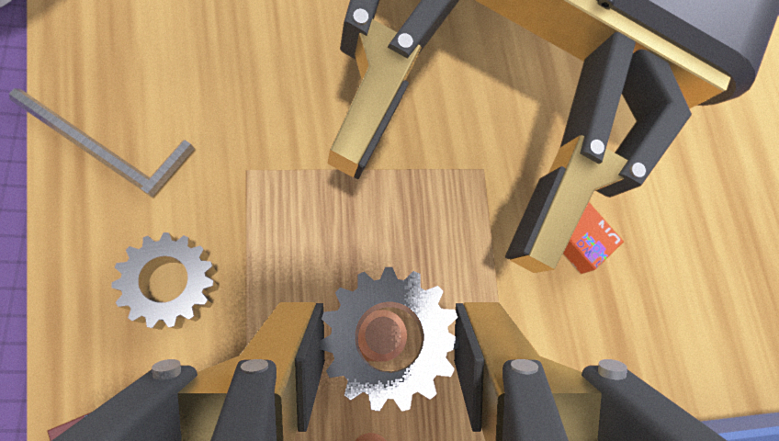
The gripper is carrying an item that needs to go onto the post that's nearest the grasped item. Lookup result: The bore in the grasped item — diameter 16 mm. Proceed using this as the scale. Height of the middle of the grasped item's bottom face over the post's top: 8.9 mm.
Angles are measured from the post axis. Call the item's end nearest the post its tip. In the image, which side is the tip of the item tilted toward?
Right
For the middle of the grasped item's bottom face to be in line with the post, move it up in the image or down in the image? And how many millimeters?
up, 1.3 mm
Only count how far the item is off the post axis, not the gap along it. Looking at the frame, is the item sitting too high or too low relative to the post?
Too low
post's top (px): [383, 335]
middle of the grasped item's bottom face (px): [389, 338]
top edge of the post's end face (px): [383, 316]
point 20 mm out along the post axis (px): [396, 331]
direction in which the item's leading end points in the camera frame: [0.00, 0.25, 0.97]
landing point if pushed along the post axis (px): [384, 339]
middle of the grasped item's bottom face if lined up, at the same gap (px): [388, 333]
